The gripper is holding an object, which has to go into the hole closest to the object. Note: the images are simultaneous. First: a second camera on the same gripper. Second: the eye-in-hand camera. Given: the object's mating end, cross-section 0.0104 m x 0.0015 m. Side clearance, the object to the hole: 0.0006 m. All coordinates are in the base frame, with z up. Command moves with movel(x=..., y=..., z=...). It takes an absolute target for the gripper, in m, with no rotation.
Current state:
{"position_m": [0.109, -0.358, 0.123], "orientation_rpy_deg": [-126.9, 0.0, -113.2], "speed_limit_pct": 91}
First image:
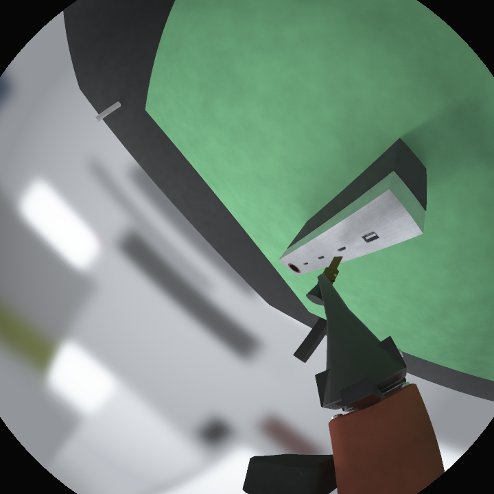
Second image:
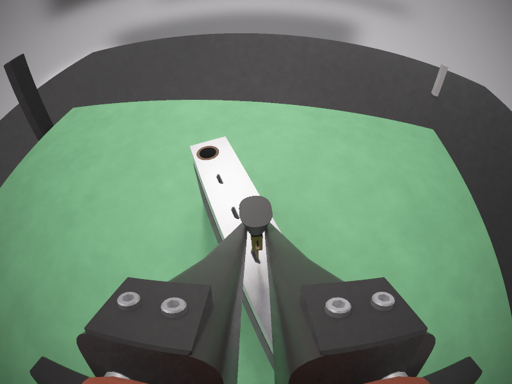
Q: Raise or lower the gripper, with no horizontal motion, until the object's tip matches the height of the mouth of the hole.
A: movel(x=0.109, y=-0.358, z=0.113)
